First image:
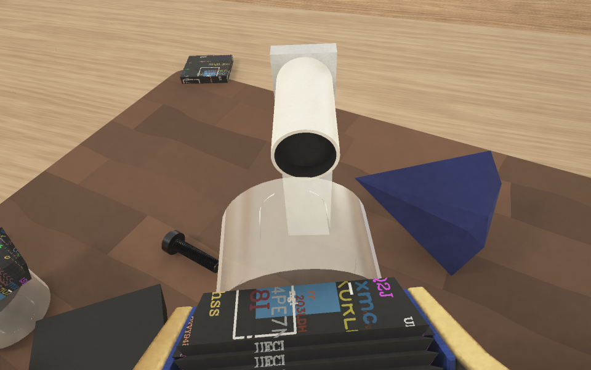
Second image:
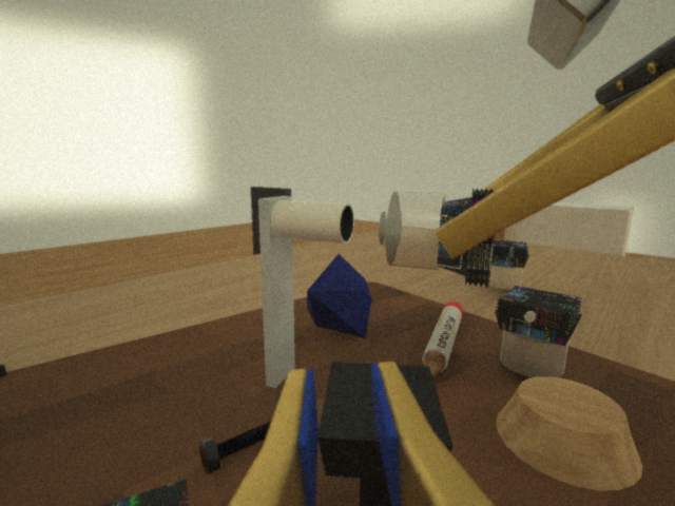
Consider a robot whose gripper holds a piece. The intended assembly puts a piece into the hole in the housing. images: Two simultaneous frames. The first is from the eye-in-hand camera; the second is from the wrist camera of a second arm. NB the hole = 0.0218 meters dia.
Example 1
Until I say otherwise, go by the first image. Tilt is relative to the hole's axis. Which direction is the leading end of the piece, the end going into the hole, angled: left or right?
left
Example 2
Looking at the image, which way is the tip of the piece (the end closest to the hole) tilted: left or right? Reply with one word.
left
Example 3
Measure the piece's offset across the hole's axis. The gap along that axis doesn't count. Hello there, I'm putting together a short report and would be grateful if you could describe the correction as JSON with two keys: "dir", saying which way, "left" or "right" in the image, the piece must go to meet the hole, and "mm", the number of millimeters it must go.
{"dir": "right", "mm": 4}
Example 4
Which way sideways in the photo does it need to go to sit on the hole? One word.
right
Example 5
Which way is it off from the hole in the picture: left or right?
Left
